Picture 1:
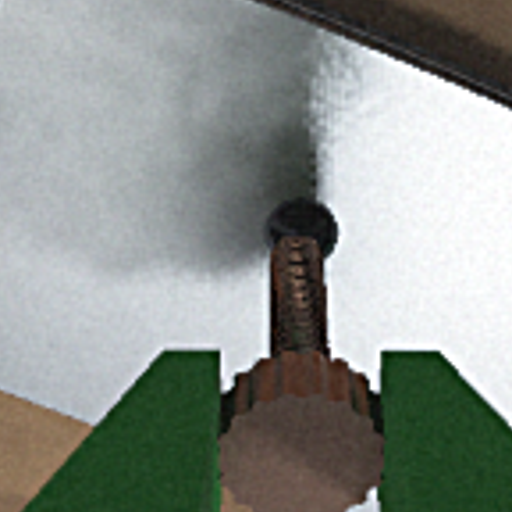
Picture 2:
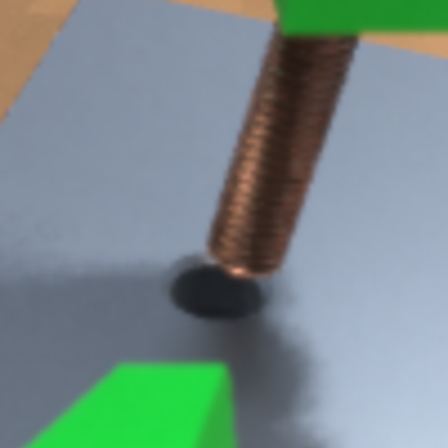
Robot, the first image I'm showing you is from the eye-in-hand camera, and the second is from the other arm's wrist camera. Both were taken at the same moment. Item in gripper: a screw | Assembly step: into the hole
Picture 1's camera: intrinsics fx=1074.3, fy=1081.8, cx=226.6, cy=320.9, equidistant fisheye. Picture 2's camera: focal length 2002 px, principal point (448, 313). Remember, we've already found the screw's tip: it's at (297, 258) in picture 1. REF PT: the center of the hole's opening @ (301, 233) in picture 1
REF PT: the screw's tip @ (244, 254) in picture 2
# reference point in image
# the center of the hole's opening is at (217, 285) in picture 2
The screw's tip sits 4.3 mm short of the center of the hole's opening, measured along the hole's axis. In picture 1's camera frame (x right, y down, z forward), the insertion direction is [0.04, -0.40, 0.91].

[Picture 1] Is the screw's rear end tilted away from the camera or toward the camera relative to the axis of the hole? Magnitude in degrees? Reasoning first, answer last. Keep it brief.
If it were straight, the screw would be seen about 20° from end-on
It's seen about 31° from end-on
Its rear end leans 31 - 20 = 11° away from the camera, so its tip points toward the camera
Answer: Away, 11°
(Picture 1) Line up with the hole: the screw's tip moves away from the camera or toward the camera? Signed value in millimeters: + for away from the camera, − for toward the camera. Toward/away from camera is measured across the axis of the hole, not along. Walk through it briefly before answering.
Picture 1: tip at (297, 258), hole at (301, 233)
Picture 2: tip at (244, 254), hole at (217, 285)
Let g be the gap along the axis, d the offset away from picture 1's camera, and s the offset to the right in picture 1
s ≈ -0.9 mm
In picture 1 it looks 3.5 mm out along the axis: 0.33 g + 0.95 d + 0.01 s = 3.5
In picture 2 it looks 3.2 mm out along the axis: 0.79 g + 0.16 d + 0.6 s = 3.2
Solving: g = 4.3 mm, d = 2.2 mm
Answer: -2.2
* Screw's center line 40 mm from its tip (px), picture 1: (300, 441)
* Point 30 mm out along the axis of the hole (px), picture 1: (306, 315)
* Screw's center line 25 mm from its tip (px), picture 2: (314, 37)
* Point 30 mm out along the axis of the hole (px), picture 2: (240, 22)
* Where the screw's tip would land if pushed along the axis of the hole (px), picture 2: (240, 289)
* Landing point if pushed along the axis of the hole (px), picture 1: (296, 248)
